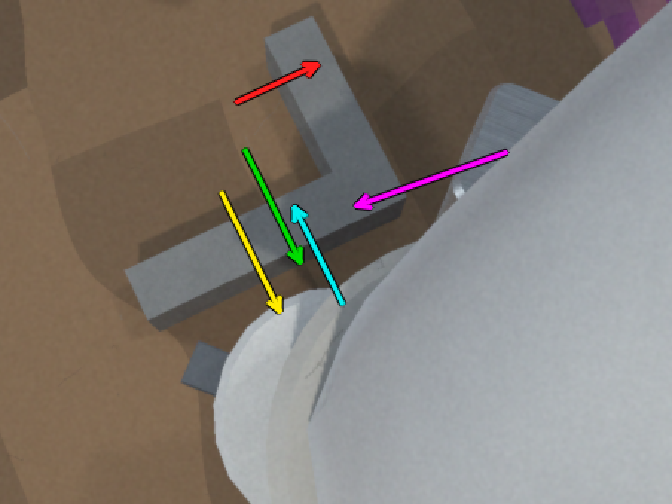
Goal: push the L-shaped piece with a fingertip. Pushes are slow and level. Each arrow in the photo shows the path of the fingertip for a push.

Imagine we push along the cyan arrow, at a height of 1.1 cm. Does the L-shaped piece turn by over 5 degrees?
No.
